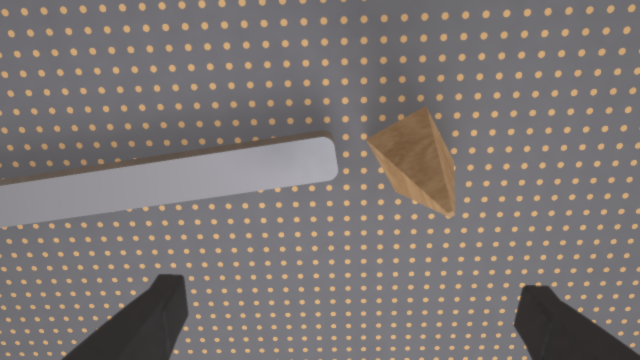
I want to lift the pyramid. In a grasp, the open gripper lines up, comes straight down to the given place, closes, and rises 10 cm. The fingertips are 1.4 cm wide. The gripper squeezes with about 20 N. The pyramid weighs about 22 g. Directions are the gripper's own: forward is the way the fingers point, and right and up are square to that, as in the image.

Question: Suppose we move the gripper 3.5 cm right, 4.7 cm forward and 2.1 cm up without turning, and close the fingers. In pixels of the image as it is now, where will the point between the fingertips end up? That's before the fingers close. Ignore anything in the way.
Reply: [432, 189]

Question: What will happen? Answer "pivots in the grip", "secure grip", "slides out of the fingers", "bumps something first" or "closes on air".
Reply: secure grip

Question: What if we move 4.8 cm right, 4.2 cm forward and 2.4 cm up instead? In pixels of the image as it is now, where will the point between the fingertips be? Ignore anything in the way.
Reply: [468, 187]

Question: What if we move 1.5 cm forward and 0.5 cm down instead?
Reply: [348, 284]

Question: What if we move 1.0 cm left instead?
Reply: [321, 299]

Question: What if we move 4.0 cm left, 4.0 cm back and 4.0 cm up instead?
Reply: [172, 257]

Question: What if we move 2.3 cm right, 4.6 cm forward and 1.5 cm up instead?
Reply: [403, 202]

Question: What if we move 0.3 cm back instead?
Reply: [351, 305]
